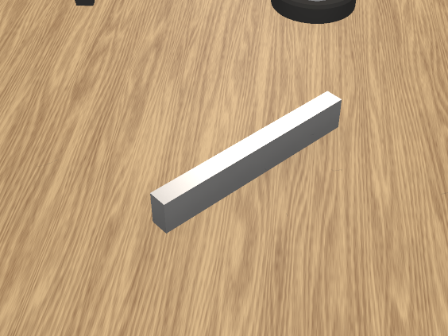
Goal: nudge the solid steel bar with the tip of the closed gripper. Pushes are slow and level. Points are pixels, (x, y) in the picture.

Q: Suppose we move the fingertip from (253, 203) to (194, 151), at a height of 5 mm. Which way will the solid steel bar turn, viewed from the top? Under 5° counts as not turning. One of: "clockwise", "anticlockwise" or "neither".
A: clockwise
